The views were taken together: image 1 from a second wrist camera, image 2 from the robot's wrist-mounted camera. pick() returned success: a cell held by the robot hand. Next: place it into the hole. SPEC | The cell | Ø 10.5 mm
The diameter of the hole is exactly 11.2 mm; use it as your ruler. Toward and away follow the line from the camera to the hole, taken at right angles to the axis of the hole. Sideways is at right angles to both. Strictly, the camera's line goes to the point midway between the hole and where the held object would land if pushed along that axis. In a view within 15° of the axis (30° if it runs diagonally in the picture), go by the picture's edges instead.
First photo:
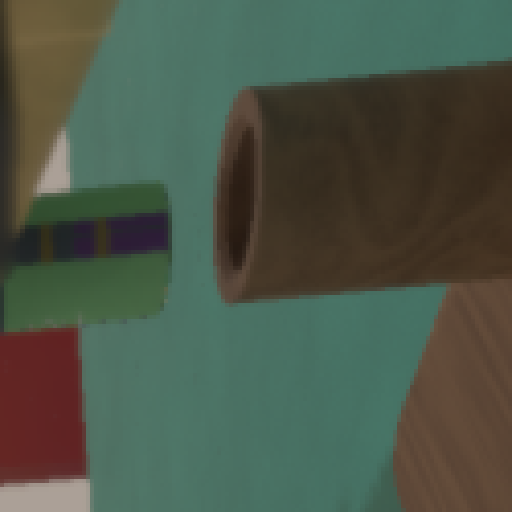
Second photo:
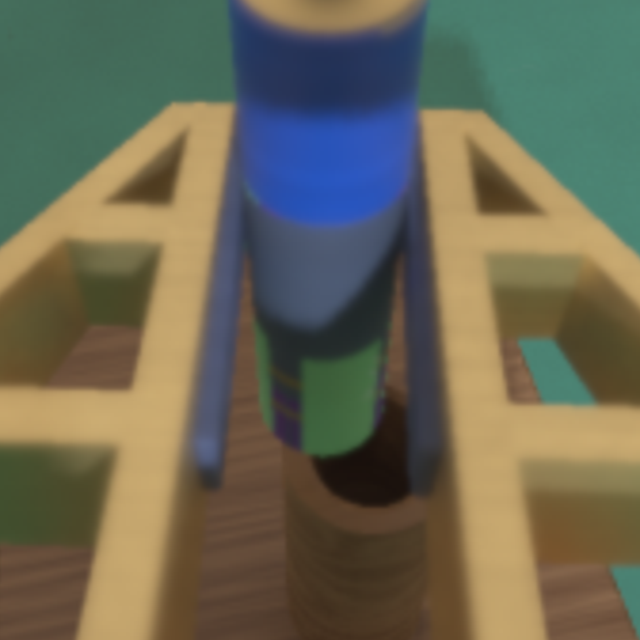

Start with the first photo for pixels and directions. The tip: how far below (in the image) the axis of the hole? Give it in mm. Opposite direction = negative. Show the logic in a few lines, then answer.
Tip at [160, 250], hole at [235, 201]
Gap along the axis ≈ 7.5 mm
Pushed straight in, it lands at [242, 242]
Its miss has a component of 42.6 px toward the bottom of the picture
Scale that way ≈ 13.21 px/mm
Offset = 42.6 / 13.21 = 3.2 mm
Answer: 3.2
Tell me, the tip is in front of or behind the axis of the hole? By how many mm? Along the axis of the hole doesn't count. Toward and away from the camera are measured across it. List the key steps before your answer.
The first photo: tip at [160, 250], hole at [235, 201]
The second photo: tip at [321, 400], hole at [371, 444]
Let g be the gap along the axis, d the offset away from the first photo's camera, and s the offset downward in the first photo
s ≈ 3.2 mm
In the first photo it looks 6.3 mm out along the axis: 0.97 g + 0.26 d = 6.3
In the second photo it looks -4.6 mm across the axis (right is positive): 0.67 d - 0.74 s = -4.6
Solving: g = 7.4 mm, d = -3.3 mm
Answer: In front, 3.3 mm
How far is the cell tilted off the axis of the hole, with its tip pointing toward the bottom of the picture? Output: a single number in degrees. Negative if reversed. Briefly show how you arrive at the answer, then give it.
Tip at [160, 250]
10 mm back along its center line: [51, 262]
If it were straight, that would be at [51, 261]
The difference has a component of 0.7 px toward the bottom of the picture
At about 12.92 px/mm, that's 0.7 / 12.92 = 0.1 mm
Its rear end leans asin(0.1 / 10) = 1° that way, so its tip points toward the top of the picture
Answer: -1
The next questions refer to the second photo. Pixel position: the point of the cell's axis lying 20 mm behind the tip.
[323, 257]
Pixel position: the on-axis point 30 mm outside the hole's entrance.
[393, 240]
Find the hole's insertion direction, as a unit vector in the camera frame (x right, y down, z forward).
[0.00, 0.68, 0.73]
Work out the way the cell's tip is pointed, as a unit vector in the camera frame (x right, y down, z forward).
[0.00, 0.68, 0.73]
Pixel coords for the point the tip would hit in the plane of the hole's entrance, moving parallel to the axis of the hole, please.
[320, 440]
